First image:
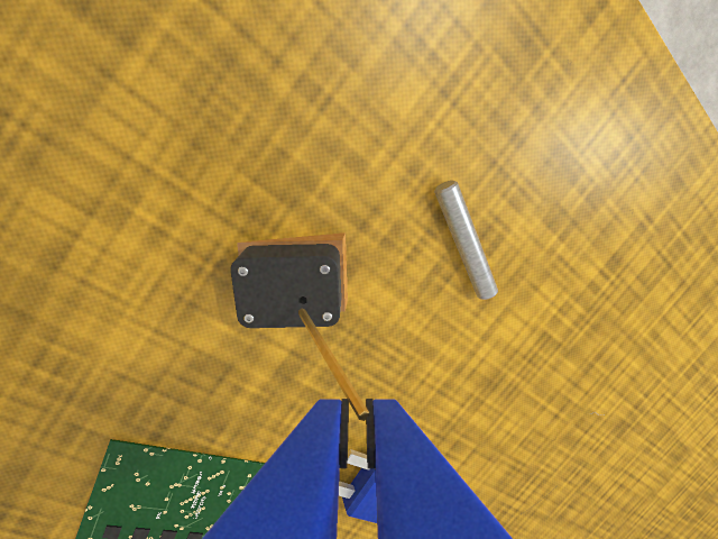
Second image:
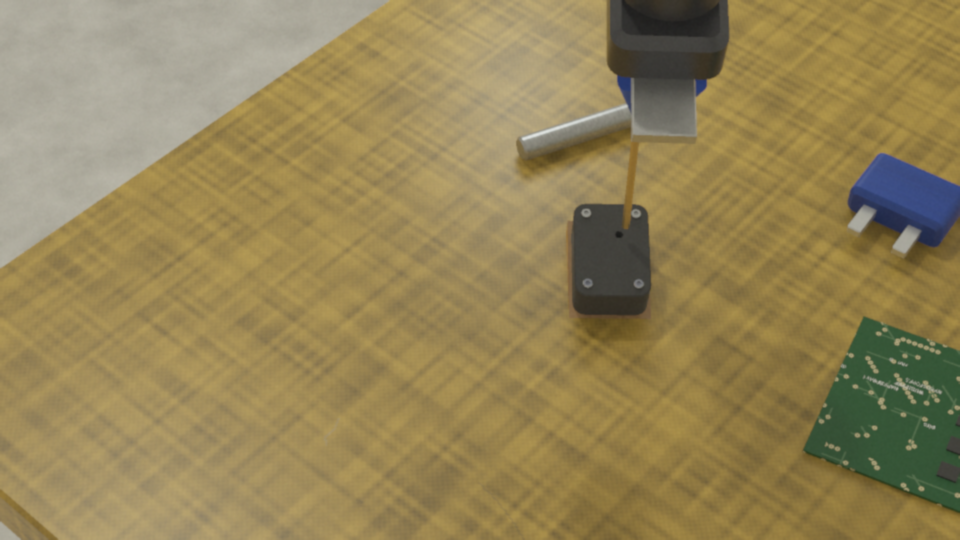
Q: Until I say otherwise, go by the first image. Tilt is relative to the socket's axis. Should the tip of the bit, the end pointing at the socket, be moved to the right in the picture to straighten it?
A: Yes

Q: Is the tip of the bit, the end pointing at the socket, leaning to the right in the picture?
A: No

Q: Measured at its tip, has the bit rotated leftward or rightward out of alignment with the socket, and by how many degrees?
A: Leftward, 20°

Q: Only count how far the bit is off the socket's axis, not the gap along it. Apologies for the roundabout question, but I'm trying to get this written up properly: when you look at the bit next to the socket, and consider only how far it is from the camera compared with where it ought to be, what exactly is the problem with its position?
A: It's too far from the camera

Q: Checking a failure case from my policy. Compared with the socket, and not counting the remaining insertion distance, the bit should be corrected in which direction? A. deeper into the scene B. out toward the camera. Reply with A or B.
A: B

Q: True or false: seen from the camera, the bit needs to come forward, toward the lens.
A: True

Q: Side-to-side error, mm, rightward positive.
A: 1 mm

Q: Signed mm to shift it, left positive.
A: 1 mm
